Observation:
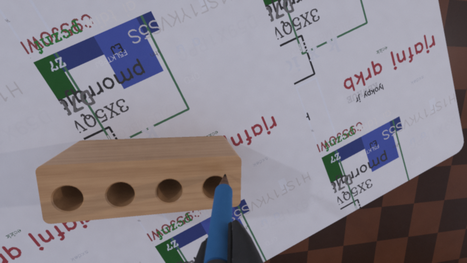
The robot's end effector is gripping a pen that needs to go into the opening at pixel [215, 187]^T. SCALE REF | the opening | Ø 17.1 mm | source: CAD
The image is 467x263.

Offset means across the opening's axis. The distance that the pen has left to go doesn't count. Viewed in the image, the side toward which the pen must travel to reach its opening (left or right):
Left
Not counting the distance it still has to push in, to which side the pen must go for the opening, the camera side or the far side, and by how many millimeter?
To the far side, 7.4 mm.
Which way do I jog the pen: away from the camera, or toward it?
away
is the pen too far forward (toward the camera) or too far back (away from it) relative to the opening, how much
too far forward, 7.4 mm
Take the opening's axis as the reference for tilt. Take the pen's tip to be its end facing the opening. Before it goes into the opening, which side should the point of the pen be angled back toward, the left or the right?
It should be angled back toward the left.
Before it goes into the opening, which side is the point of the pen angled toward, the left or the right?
It's angled toward the right.
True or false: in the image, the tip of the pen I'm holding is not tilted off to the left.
True
